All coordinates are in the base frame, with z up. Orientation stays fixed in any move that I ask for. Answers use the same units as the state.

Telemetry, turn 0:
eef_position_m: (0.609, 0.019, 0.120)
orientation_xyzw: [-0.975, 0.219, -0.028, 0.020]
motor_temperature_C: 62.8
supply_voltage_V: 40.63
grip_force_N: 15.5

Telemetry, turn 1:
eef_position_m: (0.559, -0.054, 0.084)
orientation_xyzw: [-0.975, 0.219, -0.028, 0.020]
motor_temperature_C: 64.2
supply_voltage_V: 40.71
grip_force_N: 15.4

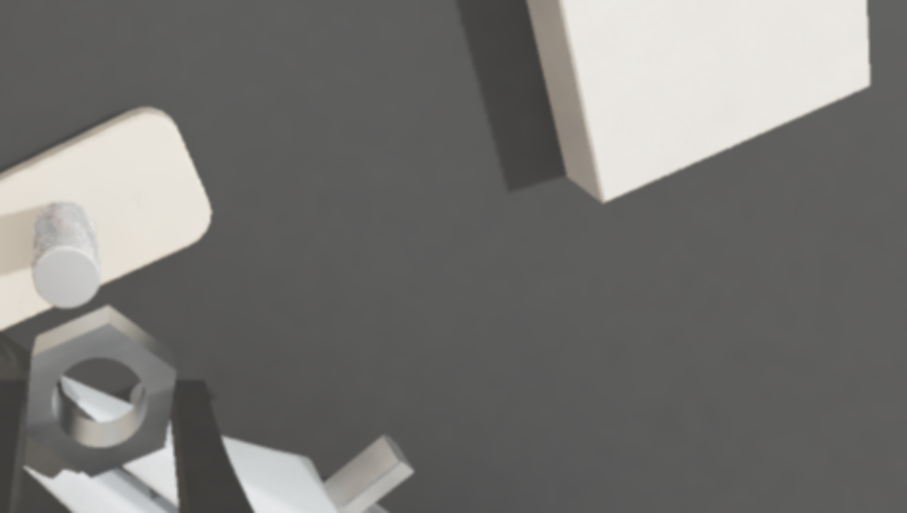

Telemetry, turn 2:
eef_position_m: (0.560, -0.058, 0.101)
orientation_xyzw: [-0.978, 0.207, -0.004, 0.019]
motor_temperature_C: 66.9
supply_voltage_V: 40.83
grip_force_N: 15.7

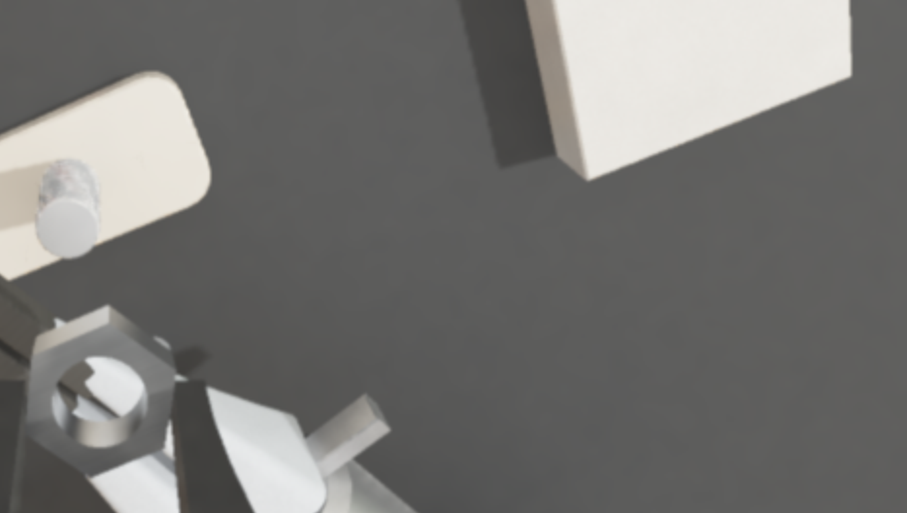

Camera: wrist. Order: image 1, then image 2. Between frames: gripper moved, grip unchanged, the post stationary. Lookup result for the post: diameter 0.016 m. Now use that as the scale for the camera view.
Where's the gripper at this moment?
(0.560, -0.058, 0.101)
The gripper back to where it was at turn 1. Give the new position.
(0.559, -0.054, 0.084)
